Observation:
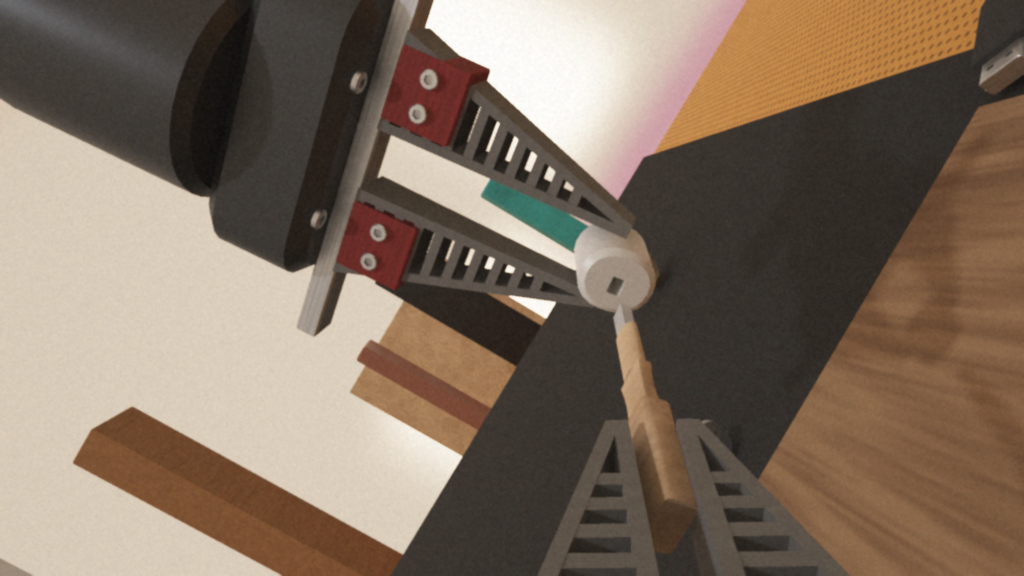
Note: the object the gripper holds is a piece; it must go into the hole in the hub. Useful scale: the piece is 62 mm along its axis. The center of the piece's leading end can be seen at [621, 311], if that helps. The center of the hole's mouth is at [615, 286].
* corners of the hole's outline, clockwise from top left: [613, 276], [625, 280], [617, 296], [606, 292]
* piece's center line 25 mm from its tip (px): [636, 377]
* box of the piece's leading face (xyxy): [613, 302, 630, 320]
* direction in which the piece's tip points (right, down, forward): [0.03, -0.43, 0.90]
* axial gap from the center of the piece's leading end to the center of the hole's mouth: 12.5 mm
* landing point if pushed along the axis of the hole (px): [616, 285]
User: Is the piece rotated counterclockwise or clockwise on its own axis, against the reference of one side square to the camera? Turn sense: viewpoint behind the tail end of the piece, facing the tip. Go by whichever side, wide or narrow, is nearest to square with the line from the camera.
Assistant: clockwise
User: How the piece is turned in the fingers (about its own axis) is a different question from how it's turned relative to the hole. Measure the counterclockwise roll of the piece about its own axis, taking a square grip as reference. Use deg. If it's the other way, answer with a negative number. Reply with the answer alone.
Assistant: -23
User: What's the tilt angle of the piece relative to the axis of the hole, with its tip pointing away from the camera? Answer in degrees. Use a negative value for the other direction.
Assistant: 0
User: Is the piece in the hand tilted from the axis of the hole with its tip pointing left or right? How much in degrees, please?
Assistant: 0°
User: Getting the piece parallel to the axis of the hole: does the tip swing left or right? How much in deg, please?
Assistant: 0°
